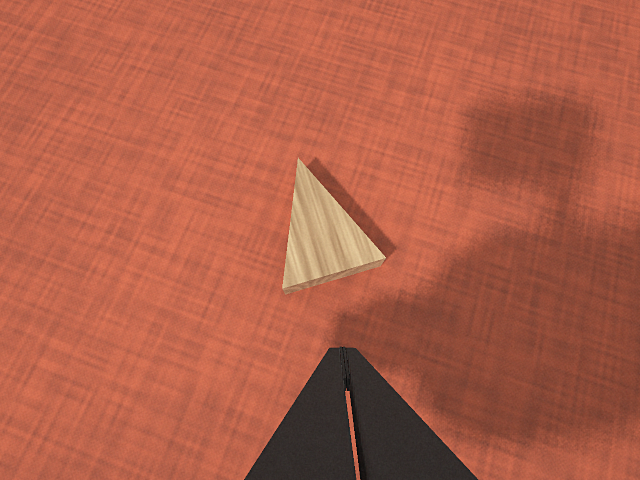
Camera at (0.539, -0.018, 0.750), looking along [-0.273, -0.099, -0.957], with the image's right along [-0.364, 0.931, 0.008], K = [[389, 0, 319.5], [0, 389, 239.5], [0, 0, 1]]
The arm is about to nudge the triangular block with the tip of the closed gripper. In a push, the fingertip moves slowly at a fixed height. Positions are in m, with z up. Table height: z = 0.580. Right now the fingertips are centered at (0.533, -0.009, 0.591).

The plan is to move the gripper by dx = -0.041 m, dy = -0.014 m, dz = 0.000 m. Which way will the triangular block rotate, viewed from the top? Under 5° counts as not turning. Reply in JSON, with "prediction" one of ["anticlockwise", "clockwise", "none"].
{"prediction": "anticlockwise"}

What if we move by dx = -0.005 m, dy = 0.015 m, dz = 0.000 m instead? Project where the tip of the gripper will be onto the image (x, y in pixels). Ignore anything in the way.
(382, 353)
